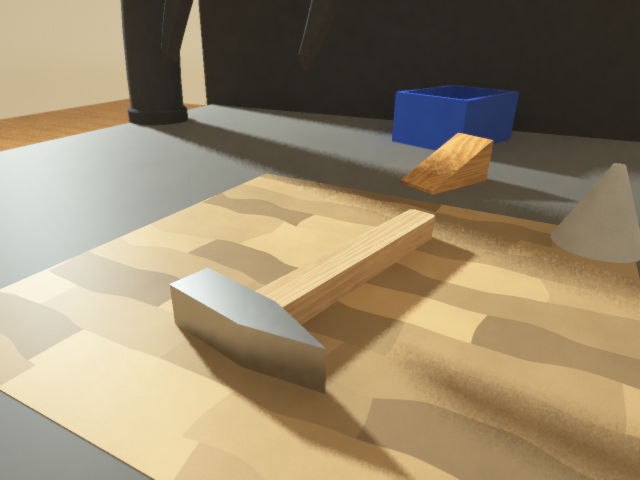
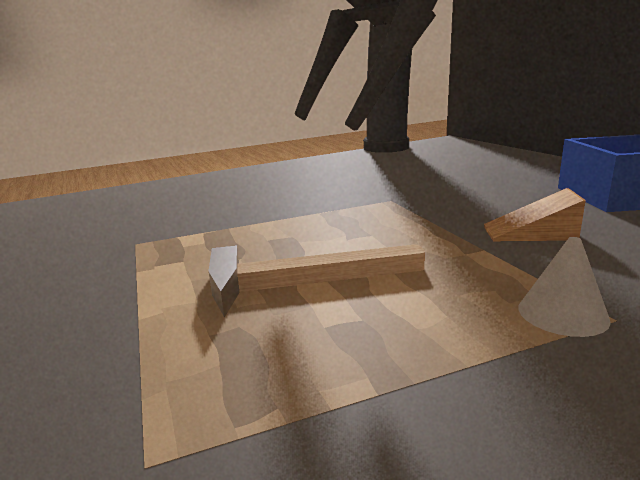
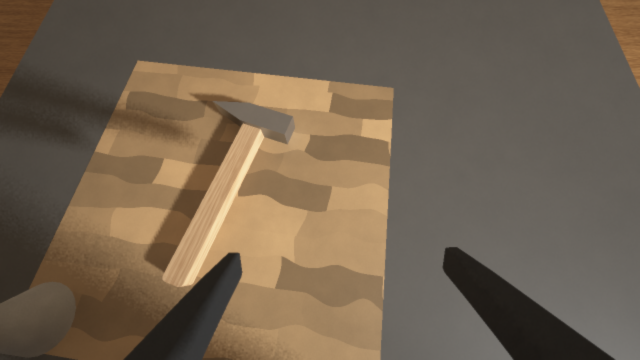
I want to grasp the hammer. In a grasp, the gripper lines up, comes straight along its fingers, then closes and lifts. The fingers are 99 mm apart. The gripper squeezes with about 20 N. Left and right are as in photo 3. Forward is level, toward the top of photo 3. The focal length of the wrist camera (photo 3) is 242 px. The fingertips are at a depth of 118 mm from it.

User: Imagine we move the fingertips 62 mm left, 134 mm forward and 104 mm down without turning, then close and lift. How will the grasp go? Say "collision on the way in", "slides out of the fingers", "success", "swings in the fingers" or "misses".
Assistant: success

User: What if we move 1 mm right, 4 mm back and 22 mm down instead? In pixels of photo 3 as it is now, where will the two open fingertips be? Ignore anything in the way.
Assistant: (254, 270) and (428, 266)

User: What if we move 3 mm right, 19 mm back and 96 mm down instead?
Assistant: (278, 285) and (396, 282)

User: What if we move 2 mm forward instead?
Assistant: (241, 259) and (443, 254)

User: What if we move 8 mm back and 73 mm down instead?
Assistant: (270, 273) and (399, 270)
